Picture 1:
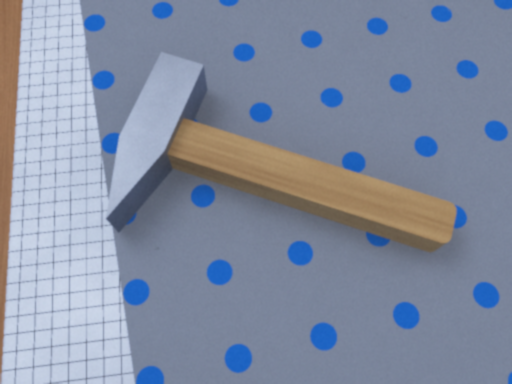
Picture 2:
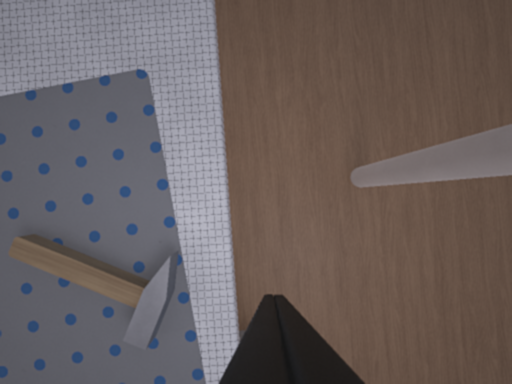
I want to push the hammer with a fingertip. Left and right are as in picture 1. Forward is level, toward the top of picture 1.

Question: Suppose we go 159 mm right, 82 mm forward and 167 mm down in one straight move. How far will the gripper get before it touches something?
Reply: About 221 mm
